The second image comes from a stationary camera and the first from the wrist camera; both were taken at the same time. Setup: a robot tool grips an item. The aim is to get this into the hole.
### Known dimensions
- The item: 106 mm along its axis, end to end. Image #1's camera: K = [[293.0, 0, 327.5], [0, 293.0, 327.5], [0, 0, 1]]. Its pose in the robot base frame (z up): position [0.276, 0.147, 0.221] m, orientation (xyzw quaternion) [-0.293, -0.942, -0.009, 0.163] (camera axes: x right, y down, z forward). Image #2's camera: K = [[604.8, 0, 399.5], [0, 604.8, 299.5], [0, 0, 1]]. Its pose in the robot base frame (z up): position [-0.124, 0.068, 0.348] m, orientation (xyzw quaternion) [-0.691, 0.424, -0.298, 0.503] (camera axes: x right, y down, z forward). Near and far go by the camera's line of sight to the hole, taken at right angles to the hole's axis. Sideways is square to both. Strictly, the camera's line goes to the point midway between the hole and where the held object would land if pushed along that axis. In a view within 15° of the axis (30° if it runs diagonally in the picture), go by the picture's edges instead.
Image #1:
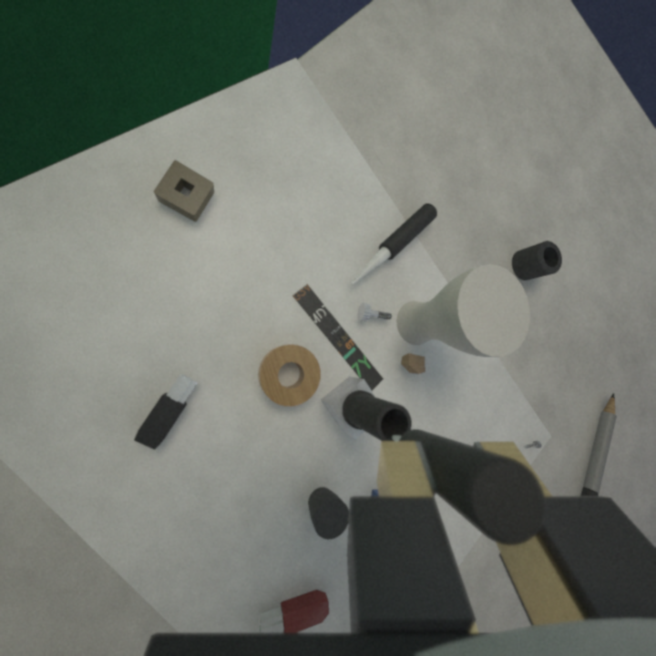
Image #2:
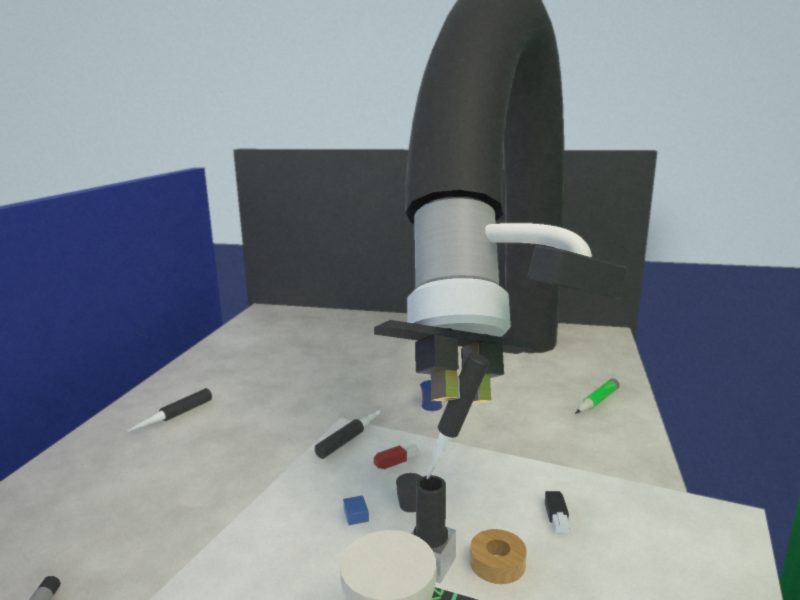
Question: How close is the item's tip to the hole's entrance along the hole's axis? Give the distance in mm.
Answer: 1 mm
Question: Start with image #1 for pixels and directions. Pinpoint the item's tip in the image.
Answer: (394, 437)
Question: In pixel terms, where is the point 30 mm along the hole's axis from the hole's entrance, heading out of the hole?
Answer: (429, 439)
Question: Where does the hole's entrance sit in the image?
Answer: (394, 424)
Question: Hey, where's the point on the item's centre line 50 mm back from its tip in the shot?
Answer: (422, 453)
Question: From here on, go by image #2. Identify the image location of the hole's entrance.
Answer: (430, 483)
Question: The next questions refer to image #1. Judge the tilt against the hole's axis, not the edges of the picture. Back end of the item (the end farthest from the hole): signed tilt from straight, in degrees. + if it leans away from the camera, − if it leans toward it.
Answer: -20°
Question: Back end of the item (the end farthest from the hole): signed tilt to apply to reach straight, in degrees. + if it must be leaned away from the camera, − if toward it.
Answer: 20°
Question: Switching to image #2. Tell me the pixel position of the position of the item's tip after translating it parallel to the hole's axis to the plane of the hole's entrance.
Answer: (427, 478)
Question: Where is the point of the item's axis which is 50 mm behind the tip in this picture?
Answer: (451, 423)
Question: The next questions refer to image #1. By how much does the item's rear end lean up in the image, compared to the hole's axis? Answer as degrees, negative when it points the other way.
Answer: 0
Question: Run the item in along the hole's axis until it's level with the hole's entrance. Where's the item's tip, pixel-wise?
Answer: (393, 437)
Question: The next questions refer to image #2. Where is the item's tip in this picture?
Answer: (427, 478)
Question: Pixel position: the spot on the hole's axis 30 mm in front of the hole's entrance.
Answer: (430, 448)
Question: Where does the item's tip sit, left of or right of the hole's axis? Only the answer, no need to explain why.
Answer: left
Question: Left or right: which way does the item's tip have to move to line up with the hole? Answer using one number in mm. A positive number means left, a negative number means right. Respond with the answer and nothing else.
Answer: -3
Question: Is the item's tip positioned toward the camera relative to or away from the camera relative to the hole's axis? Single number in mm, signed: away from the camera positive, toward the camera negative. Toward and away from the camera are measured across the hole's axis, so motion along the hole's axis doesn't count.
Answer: 6
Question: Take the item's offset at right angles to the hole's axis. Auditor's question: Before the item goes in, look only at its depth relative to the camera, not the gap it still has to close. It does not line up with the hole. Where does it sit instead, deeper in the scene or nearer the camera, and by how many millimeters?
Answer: Deeper in the scene, 6 mm
